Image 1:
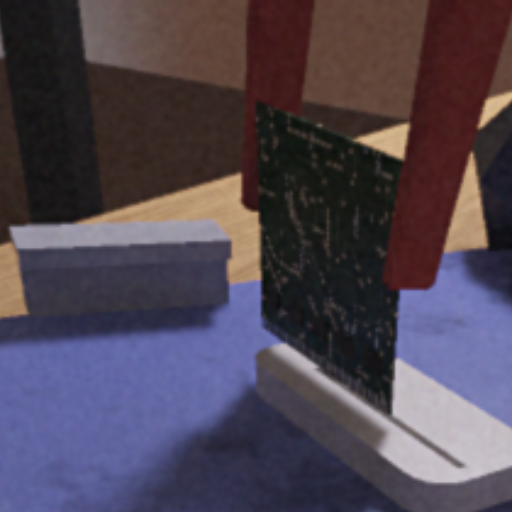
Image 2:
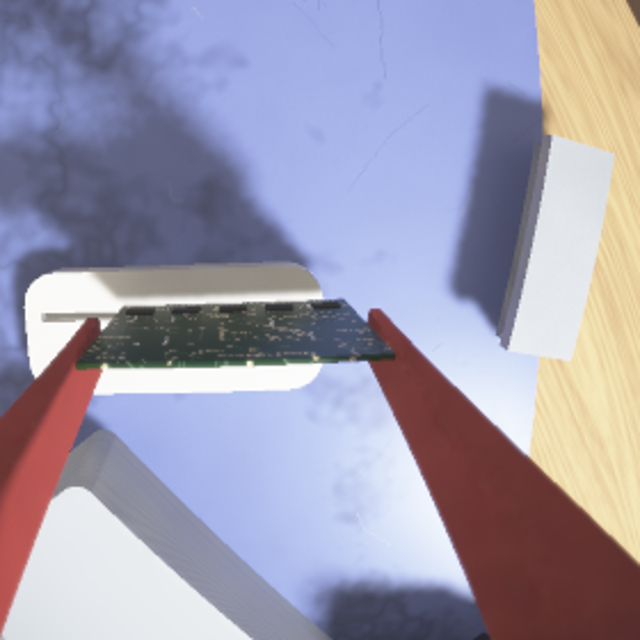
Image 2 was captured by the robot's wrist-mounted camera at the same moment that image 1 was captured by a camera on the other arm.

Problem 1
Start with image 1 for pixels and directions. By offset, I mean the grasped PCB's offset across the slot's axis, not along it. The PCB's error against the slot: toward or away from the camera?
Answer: Away

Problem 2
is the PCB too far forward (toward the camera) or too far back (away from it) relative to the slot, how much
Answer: too far back, 21.6 mm

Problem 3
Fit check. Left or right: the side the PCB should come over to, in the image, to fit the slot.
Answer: Right

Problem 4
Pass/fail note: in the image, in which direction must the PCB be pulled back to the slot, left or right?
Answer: Right
